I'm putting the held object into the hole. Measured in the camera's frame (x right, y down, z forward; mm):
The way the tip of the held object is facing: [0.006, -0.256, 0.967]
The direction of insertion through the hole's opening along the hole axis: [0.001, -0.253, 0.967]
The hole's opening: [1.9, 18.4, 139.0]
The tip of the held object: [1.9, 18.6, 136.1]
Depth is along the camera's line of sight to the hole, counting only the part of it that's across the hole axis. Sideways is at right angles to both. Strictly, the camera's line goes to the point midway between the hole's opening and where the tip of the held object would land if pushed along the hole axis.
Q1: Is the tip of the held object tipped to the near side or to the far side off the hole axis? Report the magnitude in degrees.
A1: 0°

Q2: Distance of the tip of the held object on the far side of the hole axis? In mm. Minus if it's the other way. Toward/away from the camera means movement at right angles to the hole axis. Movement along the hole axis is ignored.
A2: -0.5

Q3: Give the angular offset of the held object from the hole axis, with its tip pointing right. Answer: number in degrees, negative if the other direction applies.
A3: 0

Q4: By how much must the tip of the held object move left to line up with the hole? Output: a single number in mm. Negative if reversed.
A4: 0.0
